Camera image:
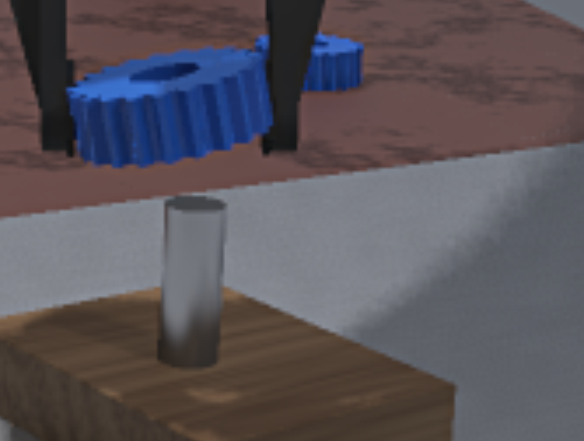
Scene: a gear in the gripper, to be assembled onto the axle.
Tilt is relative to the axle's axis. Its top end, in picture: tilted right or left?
left
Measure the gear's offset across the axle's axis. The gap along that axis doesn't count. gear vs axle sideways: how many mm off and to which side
4.1 mm, left
